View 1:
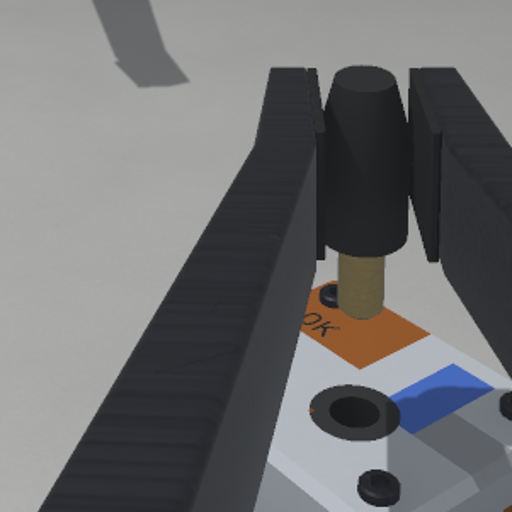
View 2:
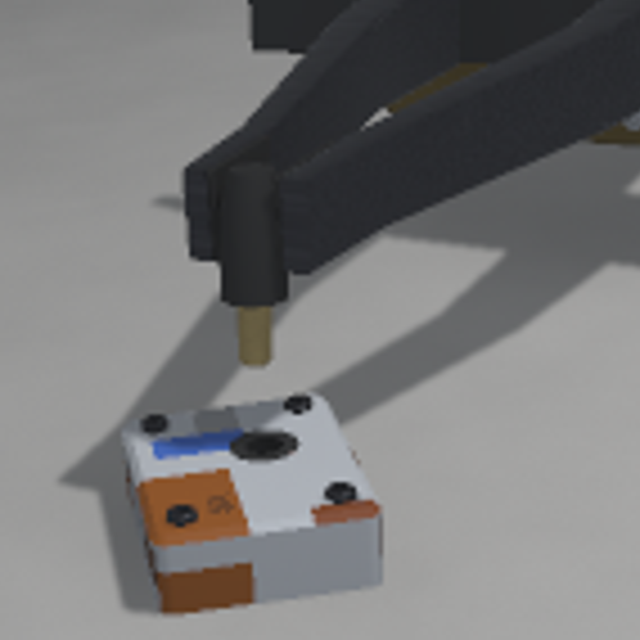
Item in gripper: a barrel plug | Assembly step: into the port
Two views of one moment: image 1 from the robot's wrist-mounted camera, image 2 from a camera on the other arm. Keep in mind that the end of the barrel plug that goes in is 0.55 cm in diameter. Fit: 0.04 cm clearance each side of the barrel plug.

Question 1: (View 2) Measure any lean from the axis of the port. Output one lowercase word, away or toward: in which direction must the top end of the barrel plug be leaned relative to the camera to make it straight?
toward
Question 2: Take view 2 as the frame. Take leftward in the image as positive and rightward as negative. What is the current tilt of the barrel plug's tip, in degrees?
3°
